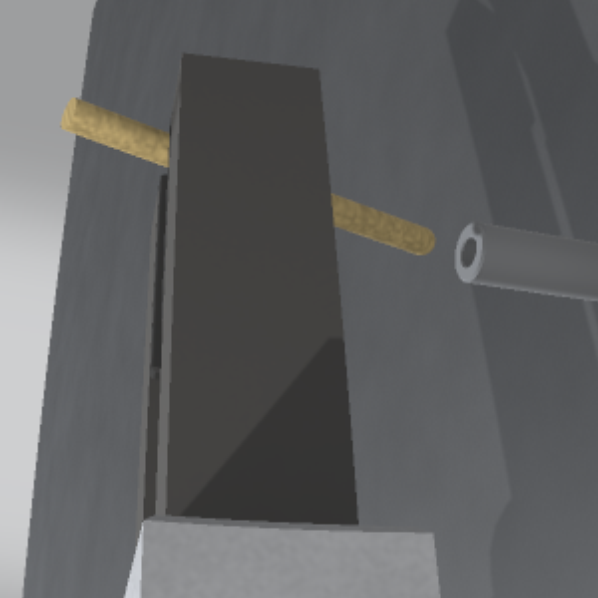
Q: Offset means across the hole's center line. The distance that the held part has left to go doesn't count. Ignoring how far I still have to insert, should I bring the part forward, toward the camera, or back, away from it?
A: I should bring it forward.
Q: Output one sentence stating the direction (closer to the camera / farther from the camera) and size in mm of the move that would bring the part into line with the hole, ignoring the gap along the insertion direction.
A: Move it 3.1 mm closer to the camera.
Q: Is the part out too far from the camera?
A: Yes
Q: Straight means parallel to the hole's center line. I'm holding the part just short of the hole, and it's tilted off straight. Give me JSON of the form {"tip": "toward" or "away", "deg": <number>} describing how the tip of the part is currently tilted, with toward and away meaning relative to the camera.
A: {"tip": "away", "deg": 13}
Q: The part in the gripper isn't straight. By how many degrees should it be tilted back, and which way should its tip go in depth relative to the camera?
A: 13°, tip toward the camera
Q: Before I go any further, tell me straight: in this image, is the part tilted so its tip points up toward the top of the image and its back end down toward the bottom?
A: No
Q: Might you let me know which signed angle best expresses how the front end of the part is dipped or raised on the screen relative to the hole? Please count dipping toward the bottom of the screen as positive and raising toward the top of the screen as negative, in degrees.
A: +8°
